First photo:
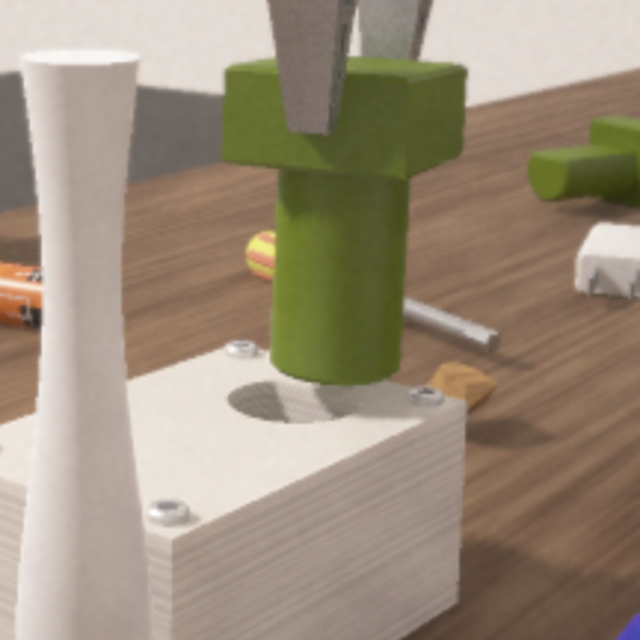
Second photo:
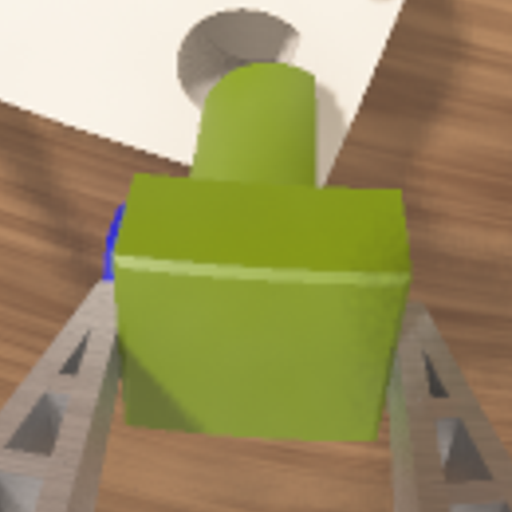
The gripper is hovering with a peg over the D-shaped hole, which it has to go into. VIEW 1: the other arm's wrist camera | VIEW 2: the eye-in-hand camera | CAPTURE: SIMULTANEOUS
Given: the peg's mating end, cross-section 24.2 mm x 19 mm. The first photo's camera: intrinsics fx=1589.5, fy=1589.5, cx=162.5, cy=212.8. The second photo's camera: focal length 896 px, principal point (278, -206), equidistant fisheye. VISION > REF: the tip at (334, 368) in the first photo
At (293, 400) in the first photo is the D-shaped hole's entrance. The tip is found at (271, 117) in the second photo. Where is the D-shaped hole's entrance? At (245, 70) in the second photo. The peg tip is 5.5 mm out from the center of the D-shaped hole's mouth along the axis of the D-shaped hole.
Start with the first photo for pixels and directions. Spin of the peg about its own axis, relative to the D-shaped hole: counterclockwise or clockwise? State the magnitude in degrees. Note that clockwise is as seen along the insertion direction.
14° counterclockwise

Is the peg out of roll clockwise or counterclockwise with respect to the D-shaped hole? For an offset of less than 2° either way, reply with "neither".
counterclockwise

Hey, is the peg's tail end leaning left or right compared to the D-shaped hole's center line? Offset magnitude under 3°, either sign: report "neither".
neither

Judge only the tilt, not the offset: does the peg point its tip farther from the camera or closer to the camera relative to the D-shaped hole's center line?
closer

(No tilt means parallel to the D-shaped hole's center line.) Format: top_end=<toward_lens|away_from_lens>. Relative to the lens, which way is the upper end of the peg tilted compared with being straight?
top_end=away_from_lens

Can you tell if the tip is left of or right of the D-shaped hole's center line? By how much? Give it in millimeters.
7.4 mm right

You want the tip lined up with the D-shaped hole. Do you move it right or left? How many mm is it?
7.4 mm left

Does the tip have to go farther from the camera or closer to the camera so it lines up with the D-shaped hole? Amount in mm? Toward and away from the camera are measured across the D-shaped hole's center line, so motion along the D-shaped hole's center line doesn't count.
2.8 mm closer

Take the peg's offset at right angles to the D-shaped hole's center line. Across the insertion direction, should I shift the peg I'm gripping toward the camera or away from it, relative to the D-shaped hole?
I should shift it toward the camera.
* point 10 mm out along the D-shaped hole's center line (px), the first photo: (294, 349)
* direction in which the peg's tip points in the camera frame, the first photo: [-0.03, 0.98, 0.18]
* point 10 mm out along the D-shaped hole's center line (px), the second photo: (239, 100)
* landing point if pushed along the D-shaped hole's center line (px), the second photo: (274, 100)
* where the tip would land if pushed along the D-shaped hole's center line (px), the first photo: (333, 397)
